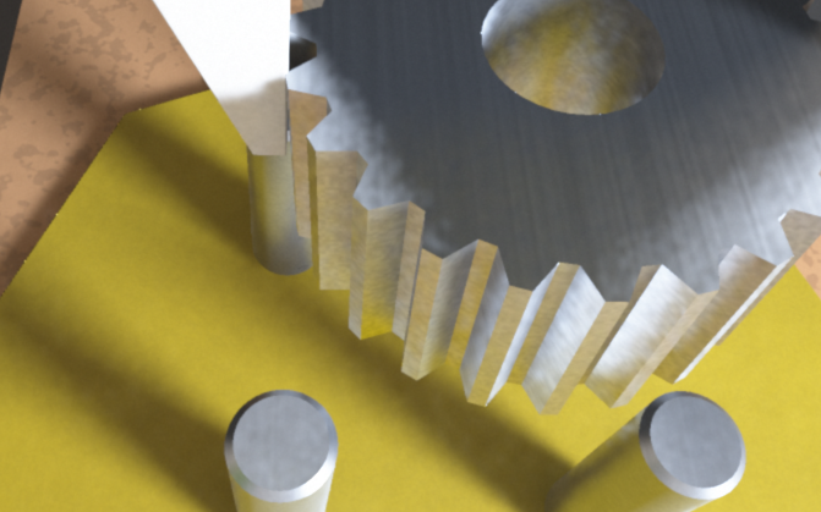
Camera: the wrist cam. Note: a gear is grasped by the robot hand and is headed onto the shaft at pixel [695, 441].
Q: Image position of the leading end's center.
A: x=523, y=194
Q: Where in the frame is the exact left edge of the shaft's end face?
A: x=651, y=440
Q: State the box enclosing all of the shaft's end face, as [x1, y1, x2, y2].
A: [650, 396, 741, 487]
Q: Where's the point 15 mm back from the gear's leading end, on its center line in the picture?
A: x=554, y=101
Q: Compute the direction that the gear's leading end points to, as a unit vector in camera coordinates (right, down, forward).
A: [-0.03, 0.54, 0.84]
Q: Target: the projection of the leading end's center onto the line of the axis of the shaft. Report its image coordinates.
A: x=807, y=367
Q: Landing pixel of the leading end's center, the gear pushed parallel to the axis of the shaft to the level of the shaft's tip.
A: x=475, y=297
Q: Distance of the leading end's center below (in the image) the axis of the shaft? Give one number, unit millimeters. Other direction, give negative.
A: -18.4
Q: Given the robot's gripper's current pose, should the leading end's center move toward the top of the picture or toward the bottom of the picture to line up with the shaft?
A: Down
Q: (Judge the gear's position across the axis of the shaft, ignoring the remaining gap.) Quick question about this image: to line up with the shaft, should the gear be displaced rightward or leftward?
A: It should be displaced rightward.
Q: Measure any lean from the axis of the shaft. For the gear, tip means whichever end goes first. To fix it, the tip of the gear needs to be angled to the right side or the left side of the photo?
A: It needs to be angled to the left side.
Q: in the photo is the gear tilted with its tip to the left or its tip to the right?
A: right
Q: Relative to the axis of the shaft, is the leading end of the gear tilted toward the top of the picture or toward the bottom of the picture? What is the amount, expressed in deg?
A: 3° down
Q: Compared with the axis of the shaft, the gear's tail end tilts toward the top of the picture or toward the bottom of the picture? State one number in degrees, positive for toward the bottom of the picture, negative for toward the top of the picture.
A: -3
